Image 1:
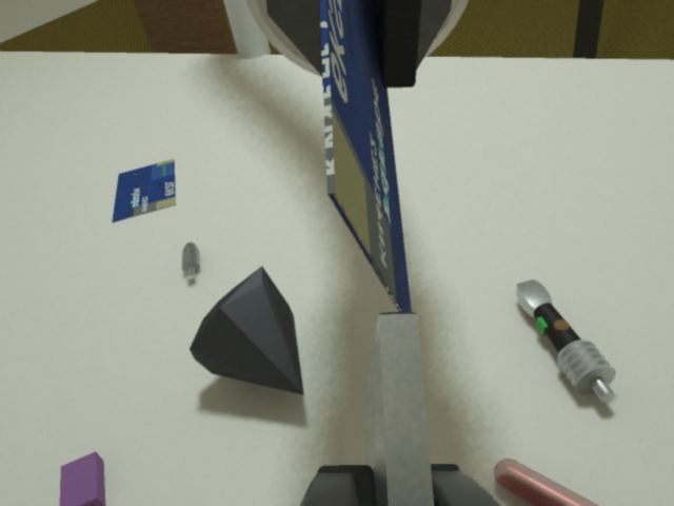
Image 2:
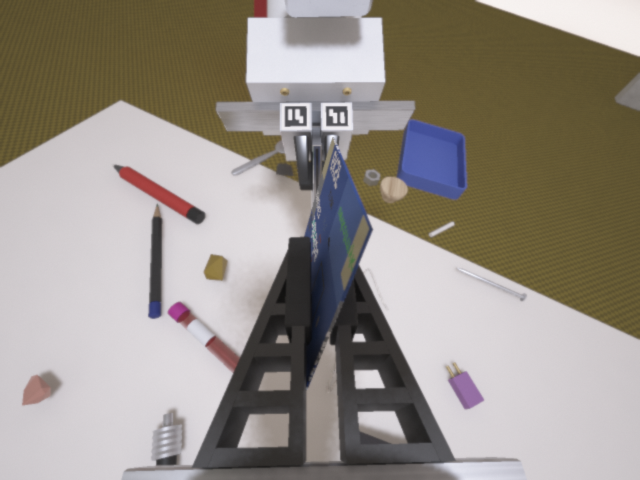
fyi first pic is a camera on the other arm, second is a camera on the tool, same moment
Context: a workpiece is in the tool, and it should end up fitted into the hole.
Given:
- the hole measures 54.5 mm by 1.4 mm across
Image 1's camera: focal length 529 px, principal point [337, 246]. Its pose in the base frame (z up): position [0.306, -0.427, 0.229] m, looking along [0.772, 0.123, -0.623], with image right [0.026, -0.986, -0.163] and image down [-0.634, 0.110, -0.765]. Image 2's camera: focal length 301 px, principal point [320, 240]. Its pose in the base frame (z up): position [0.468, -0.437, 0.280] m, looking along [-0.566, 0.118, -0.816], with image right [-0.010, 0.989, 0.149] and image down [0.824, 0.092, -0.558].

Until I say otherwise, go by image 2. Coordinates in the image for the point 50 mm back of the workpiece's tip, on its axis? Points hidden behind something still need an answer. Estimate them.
[323, 246]
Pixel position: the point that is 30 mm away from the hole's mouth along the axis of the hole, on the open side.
[318, 227]
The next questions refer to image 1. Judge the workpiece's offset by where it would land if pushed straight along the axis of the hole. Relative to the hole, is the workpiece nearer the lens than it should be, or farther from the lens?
Nearer
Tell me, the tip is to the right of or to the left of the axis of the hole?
right
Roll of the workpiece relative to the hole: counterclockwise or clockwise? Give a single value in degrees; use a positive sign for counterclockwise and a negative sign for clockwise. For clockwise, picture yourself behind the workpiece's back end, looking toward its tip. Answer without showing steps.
-16
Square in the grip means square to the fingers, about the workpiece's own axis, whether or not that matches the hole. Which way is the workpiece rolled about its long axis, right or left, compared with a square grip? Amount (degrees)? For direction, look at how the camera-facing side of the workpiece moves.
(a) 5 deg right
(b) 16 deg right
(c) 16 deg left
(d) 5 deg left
c
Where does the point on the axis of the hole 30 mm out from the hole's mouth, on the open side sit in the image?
[374, 212]
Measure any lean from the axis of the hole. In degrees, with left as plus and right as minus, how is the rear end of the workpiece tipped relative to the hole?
+2°
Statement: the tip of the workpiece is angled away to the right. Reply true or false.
true
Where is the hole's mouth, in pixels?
[382, 374]
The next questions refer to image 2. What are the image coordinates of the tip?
[317, 192]
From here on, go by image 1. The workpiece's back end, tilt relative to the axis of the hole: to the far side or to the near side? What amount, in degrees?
near side, 2 deg
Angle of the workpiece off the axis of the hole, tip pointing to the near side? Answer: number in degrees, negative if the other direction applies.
-2
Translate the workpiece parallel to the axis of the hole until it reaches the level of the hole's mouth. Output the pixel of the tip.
[387, 358]
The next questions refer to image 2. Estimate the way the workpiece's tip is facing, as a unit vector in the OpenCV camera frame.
[-0.05, -0.51, 0.86]
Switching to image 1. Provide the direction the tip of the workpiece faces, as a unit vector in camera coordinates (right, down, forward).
[0.04, 0.90, -0.43]
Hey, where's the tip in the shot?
[382, 281]
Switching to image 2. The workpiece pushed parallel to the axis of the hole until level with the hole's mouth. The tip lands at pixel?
[317, 182]
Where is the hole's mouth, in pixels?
[317, 199]
